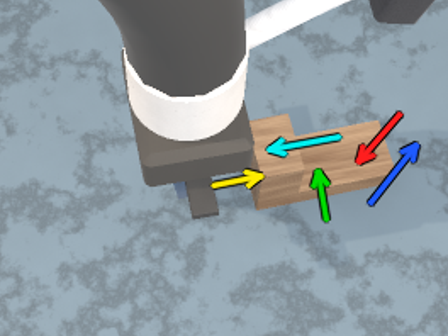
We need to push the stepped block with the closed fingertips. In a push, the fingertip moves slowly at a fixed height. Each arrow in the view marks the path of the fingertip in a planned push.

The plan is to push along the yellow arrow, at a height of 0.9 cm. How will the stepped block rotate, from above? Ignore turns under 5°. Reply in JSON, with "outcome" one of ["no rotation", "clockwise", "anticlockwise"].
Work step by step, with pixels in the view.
The push goes from (213, 185) to (260, 176).
In the view, it goes mostly right.
The center of mass is at (301, 162). Projected to the push's height, it's at (299, 167).
The push's line passes through the center of mass.
Pushing right, through the center of mass, slides it with almost no turn.
Answer: {"outcome": "no rotation"}
